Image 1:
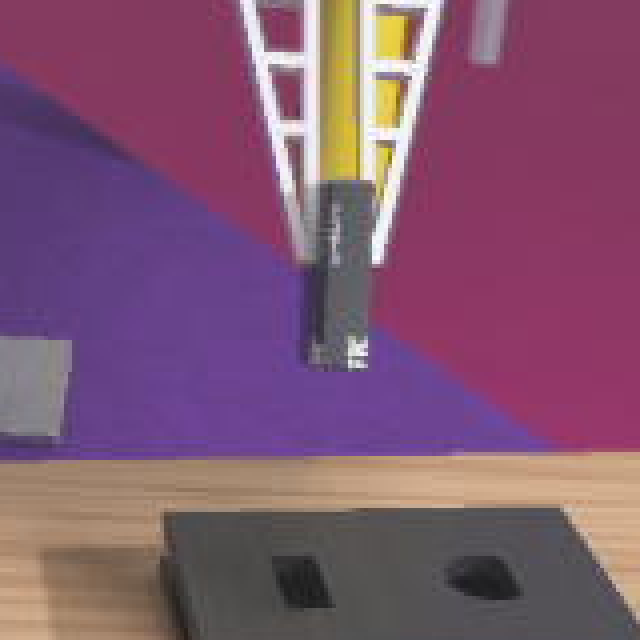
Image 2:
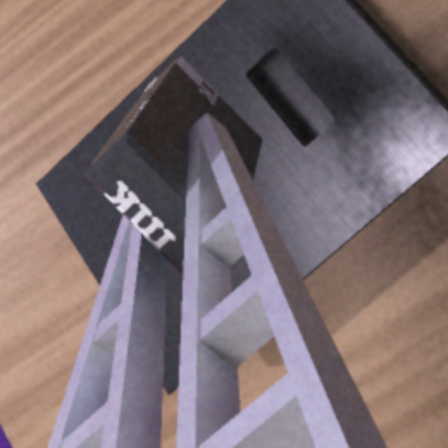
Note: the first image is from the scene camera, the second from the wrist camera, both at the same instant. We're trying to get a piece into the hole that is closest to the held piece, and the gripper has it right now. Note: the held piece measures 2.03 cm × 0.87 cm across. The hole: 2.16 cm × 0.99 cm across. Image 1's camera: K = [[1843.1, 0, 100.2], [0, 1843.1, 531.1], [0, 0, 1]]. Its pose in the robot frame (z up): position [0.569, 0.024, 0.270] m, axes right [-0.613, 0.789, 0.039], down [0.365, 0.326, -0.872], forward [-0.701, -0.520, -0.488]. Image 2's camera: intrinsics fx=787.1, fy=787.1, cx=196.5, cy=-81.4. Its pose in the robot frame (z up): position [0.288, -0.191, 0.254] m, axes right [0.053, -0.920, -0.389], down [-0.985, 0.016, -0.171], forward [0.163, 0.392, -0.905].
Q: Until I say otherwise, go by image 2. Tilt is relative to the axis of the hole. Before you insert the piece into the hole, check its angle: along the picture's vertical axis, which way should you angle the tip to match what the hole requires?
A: Down
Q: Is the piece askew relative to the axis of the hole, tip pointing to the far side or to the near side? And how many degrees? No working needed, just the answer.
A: 9.9 degrees to the far side
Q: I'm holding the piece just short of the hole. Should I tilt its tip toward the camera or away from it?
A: Toward the camera.
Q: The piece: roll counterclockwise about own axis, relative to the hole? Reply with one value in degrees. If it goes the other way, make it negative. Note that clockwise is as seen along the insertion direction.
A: 0.0
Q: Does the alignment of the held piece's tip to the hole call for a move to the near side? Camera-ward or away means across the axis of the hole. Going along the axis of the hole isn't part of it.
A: yes
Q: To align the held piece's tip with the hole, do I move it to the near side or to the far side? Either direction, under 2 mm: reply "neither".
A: neither
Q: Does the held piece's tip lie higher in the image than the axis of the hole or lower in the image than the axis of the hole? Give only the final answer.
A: lower
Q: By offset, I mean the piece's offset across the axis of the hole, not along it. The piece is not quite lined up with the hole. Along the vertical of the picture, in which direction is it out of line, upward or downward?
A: Downward
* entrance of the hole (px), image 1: (300, 581)
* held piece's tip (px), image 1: (330, 367)
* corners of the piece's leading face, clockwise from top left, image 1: (300, 364), (337, 365), (362, 371), (323, 370)
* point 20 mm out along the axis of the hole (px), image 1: (309, 496)
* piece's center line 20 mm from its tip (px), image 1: (336, 264)
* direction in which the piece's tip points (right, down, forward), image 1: [-0.04, 0.99, 0.14]
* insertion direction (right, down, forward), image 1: [-0.04, 0.87, 0.49]
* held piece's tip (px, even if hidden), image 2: (205, 112)
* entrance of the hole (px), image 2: (289, 96)
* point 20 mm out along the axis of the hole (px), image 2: (261, 99)
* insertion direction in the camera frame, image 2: [0.39, 0.17, 0.91]
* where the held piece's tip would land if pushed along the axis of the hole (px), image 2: (285, 101)
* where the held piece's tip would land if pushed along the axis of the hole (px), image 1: (307, 580)
